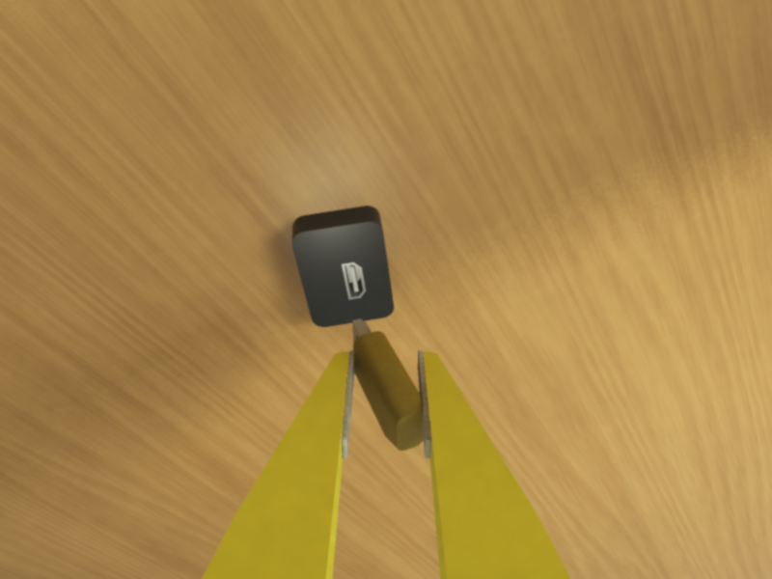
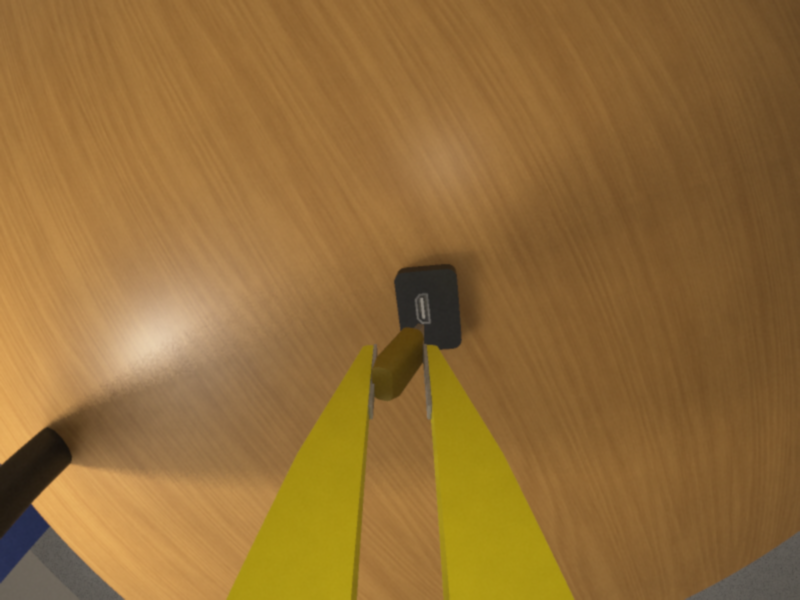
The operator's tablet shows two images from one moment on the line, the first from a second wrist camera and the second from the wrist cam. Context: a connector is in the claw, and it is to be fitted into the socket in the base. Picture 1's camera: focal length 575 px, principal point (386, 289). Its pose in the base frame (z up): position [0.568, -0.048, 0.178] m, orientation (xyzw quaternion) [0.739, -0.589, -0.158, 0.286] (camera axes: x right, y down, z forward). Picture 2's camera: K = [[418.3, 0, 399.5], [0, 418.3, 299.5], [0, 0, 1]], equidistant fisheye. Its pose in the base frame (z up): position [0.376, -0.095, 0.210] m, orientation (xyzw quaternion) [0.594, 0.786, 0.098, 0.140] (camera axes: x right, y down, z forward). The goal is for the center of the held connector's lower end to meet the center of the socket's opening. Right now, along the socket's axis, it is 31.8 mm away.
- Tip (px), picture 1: (359, 335)
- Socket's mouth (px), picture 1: (354, 280)
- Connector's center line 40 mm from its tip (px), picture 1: (409, 428)
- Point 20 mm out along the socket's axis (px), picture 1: (358, 316)
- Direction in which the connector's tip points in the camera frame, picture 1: [-0.36, -0.55, 0.75]
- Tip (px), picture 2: (419, 338)
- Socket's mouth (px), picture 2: (422, 308)
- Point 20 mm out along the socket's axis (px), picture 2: (420, 323)
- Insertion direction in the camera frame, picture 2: [0.10, -0.32, 0.94]
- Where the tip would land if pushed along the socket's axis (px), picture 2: (422, 312)
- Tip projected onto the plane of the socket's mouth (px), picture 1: (353, 276)
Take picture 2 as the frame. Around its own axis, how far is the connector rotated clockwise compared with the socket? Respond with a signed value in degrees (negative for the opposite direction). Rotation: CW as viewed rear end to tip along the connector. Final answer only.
7
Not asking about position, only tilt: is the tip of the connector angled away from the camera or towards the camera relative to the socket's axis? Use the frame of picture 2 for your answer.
Towards
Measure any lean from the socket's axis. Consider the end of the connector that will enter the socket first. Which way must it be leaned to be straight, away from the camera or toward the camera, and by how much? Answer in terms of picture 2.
Away from the camera, 3°
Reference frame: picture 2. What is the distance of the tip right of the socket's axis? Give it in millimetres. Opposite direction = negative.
0.5
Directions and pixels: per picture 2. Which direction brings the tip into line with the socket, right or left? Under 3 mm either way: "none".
none
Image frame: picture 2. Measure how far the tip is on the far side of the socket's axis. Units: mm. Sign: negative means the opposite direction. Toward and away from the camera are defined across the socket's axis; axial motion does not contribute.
2.0
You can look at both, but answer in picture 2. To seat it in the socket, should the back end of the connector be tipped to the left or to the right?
right
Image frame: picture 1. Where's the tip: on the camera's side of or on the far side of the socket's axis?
Camera's side
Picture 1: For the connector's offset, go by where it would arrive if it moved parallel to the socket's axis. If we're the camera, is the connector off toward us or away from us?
toward us
